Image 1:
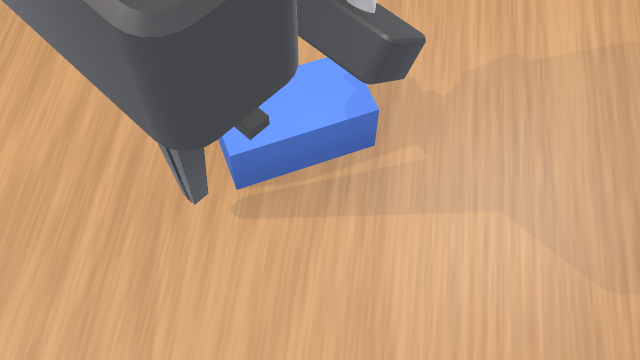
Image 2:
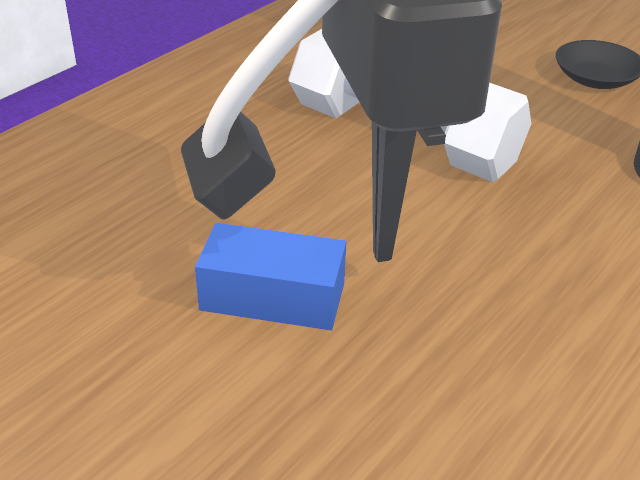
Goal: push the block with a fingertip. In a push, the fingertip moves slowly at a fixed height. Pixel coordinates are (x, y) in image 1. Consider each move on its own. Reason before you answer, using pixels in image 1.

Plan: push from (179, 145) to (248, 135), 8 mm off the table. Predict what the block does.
Center of mass: (293, 119)
The line of the push goes through the center of mass.
That leaves almost no lever to turn it.
Answer: It slides along with almost no turn.

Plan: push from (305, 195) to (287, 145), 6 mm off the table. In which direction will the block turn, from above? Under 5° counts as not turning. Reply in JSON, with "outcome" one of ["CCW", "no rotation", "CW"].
Center of mass: (293, 119)
Looking along the push, its line passes 6 mm left of the center of mass.
Pushing on the left turns it clockwise.
Answer: {"outcome": "CW"}

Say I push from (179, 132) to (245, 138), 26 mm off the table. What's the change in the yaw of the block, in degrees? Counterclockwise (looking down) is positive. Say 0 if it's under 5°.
Center of mass: (293, 119)
Looking along the push, its line passes 20 mm right of the center of mass.
Pushing on the right turns it counterclockwise.
Answer: 12

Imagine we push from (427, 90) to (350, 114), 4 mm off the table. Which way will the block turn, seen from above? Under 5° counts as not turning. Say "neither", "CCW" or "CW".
Center of mass: (293, 119)
Looking along the push, its line passes 1 mm right of the center of mass.
That leaves almost no lever to turn it.
Answer: neither

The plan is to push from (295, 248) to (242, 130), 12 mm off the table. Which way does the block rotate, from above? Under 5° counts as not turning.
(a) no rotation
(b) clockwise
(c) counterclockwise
Center of mass: (293, 119)
Looking along the push, its line passes 27 mm left of the center of mass.
Pushing on the left turns it clockwise.
Answer: b

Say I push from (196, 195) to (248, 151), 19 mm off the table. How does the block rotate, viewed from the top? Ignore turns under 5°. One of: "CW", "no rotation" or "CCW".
Center of mass: (293, 119)
Looking along the push, its line passes 1 mm left of the center of mass.
That leaves almost no lever to turn it.
Answer: no rotation

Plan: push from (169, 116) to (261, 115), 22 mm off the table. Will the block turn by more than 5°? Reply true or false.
Center of mass: (293, 119)
The line of the push goes through the center of mass.
That leaves almost no lever to turn it.
Answer: false

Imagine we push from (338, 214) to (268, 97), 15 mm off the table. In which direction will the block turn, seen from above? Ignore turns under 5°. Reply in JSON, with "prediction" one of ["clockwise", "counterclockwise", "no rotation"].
Center of mass: (293, 119)
Looking along the push, its line passes 5 mm left of the center of mass.
Pushing on the left turns it clockwise.
Answer: {"prediction": "clockwise"}
